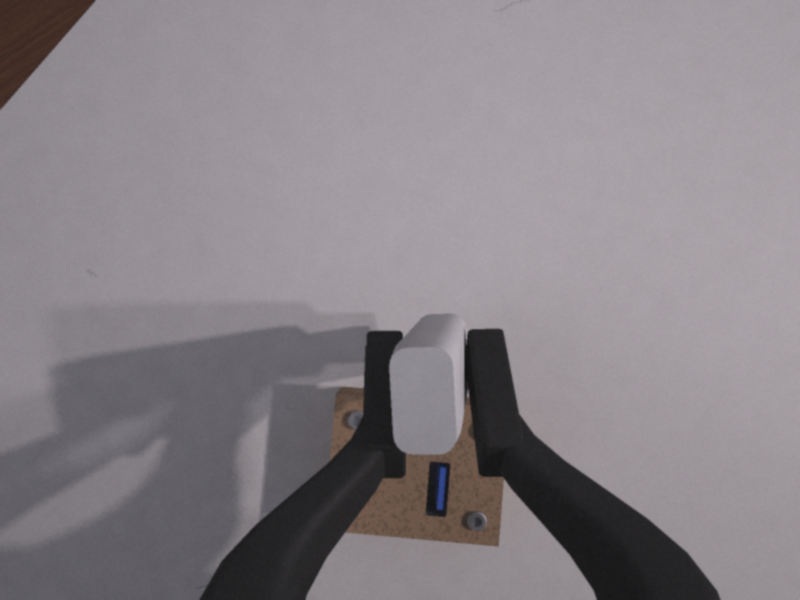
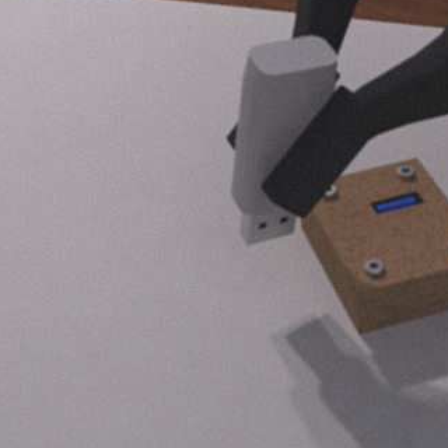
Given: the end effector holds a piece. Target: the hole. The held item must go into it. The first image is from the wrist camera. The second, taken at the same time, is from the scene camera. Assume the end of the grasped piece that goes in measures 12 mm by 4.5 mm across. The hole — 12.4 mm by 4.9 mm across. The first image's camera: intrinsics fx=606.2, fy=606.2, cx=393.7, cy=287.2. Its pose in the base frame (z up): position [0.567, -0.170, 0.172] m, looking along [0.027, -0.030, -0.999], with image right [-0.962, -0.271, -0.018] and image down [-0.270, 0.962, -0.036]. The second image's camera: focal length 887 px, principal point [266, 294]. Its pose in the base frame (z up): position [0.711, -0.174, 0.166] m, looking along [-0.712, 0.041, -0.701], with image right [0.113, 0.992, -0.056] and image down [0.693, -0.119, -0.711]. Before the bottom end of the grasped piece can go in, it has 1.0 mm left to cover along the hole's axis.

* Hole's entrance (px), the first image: [437, 489]
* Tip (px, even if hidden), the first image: [447, 345]
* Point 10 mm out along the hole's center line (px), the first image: [440, 503]
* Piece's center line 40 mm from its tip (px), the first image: [428, 387]
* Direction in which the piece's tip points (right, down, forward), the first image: [0.16, -0.08, 0.98]
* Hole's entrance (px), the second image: [397, 202]
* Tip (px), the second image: [266, 233]
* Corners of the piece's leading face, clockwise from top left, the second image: [238, 233], [285, 221], [293, 234], [246, 246]
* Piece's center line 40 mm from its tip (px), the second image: [287, 92]
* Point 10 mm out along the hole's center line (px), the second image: [399, 168]
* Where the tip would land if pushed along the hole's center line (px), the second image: [266, 236]
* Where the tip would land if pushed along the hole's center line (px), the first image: [446, 345]
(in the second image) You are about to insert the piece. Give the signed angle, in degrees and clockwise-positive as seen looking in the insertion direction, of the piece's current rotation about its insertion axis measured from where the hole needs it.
-7°
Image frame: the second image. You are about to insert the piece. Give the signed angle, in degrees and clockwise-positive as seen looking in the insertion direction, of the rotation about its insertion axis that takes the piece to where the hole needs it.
+7°
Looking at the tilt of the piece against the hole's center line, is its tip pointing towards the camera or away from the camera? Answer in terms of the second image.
Away
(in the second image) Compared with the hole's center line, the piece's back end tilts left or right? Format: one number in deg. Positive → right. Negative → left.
9
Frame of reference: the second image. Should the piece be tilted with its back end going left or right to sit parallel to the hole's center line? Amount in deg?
Left, 9 degrees
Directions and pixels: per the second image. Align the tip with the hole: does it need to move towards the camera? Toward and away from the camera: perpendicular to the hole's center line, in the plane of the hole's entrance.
No
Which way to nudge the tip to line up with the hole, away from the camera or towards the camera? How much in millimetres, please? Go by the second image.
Away, 12.1 mm
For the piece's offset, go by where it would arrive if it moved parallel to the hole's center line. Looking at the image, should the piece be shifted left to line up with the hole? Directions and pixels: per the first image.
Yes
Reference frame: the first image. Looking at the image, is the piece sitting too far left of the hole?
No
